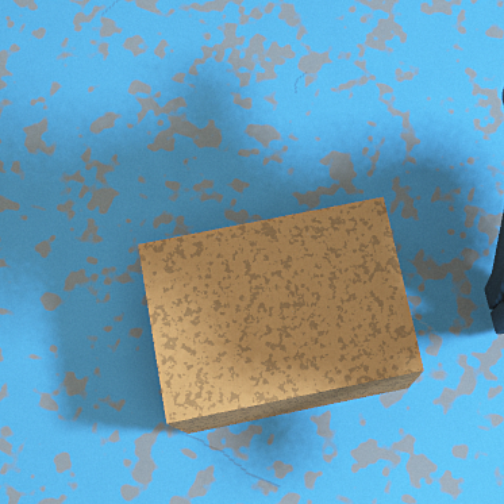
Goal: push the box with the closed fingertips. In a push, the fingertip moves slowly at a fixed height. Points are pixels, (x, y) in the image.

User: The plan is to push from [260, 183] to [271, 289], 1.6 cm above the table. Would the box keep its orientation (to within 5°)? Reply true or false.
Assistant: true
